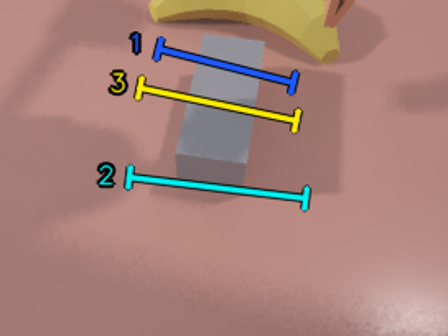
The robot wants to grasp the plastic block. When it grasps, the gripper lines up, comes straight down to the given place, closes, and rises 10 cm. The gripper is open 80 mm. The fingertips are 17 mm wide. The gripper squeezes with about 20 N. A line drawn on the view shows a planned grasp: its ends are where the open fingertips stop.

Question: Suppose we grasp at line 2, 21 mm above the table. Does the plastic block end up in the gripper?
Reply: No.
